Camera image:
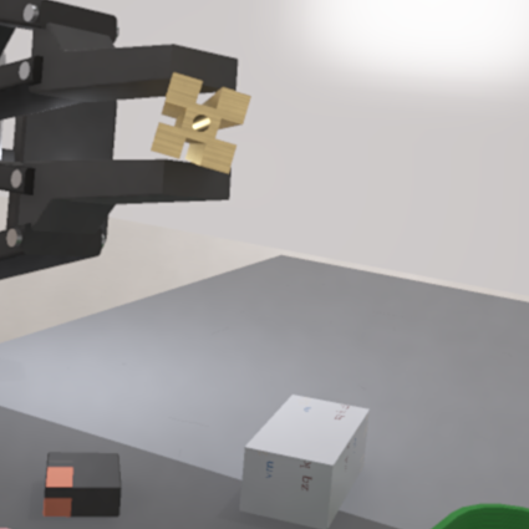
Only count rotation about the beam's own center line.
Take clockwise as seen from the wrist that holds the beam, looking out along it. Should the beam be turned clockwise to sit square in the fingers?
yes

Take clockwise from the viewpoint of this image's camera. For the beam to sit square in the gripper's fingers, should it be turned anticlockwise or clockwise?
anticlockwise

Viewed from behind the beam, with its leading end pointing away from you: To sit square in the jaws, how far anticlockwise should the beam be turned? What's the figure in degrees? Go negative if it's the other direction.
-12
